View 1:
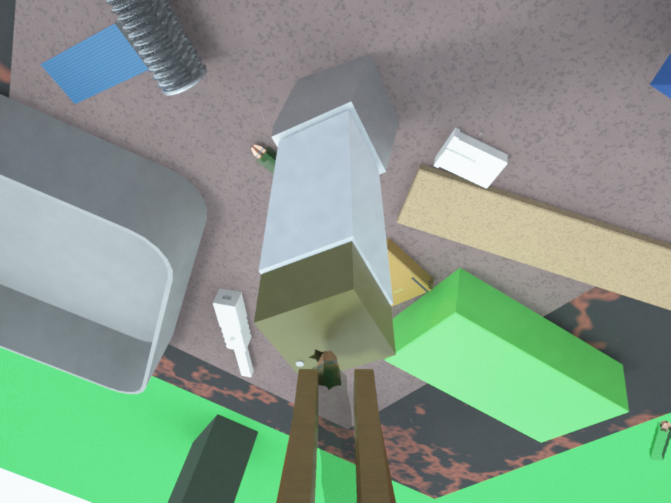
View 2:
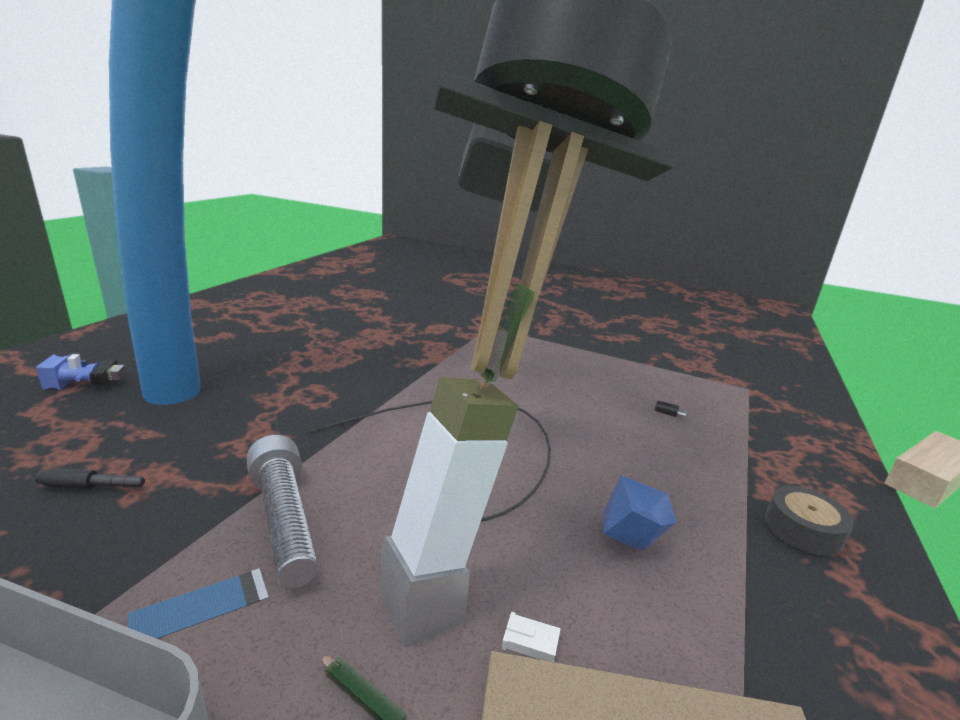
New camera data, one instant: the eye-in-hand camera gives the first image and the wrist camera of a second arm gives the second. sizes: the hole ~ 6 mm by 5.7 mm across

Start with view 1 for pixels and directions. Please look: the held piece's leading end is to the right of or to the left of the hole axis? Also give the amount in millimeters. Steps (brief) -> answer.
Tip at [327, 353], hole at [320, 356]
Gap along the axis ≈ 2.3 mm
Pushed straight in, it lands at [327, 345]
Its miss has a component of 6.4 px to the right
Scale that way ≈ 4.12 px/mm
Offset = 6.4 / 4.12 = 1.6 mm
So: 1.6 mm right

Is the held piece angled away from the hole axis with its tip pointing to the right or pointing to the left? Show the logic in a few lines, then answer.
Tip at [327, 353]
30 mm back along its center line: [341, 475]
If it were straight, that would be at [325, 474]
The difference has a component of 15.7 px to the right
At about 5.08 px/mm, that's 15.7 / 5.08 = 3.1 mm
Its rear end leans asin(3.1 / 30) = 6° that way, so its tip points to the left
So: Left

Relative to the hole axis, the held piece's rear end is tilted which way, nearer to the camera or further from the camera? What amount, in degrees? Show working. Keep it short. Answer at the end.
If it were straight, the held piece would be seen about 51° from end-on
It's seen about 53° from end-on
Its rear end leans 53 - 51 = 2° further from the camera, so its tip points nearer to the camera
So: 2° further

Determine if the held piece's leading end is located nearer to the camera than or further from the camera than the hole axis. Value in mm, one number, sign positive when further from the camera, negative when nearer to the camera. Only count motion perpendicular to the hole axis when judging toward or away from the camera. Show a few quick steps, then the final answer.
View 1: tip at [327, 353], hole at [320, 356]
View 2: tip at [481, 388], hole at [476, 395]
Let g be the gap along the axis, d the offset away from view 1's camera, and s the offset to the right in view 1
s ≈ 1.6 mm
In view 1 it looks -0.7 mm out along the axis: 0.78 g + 0.62 d = -0.7
In view 2 it looks 3.7 mm out along the axis: 0.94 g - 0.34 d + 0.06 s = 3.7
Solving: g = 2.4 mm, d = -4.1 mm
So: -4.1
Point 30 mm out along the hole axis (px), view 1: [317, 473]
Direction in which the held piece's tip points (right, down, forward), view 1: [-0.10, -0.68, 0.73]
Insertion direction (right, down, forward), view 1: [0.00, -0.66, 0.75]
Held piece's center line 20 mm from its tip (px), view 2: [500, 345]
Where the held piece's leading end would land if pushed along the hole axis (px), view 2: [479, 393]
